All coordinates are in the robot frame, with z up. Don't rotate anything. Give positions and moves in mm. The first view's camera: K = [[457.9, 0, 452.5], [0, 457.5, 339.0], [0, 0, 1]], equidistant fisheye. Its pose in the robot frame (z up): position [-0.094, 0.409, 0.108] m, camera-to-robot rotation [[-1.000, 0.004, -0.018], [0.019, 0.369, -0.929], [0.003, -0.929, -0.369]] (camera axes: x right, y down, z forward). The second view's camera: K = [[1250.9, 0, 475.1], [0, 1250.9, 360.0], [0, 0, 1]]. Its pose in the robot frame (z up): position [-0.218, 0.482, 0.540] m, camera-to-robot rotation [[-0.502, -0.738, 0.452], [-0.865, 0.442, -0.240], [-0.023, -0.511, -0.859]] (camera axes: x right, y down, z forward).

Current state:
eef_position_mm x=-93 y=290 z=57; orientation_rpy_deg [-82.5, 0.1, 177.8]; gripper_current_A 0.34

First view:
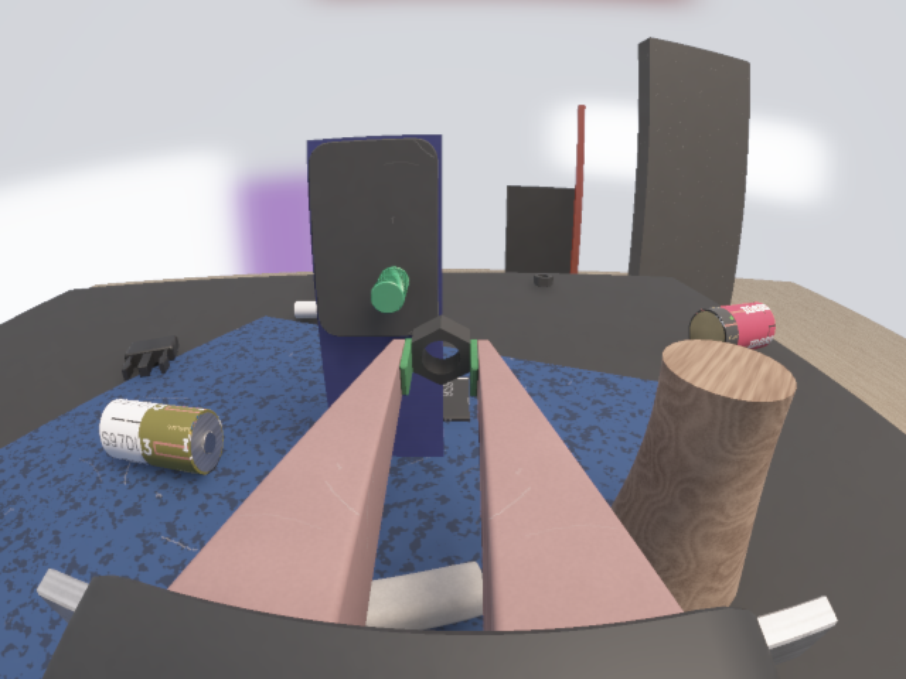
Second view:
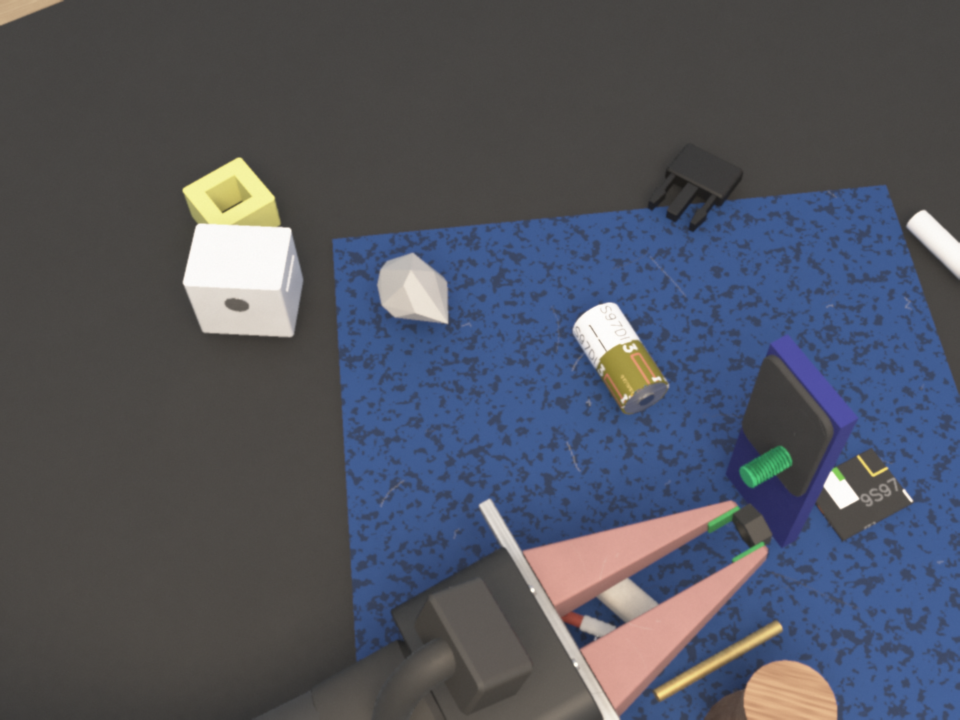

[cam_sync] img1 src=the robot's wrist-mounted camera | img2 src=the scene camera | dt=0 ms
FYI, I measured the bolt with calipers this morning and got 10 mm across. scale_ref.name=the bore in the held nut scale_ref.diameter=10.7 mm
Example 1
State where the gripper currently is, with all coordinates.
x=-93 y=290 z=57

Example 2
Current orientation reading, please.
[-82.5, 0.1, 177.8]
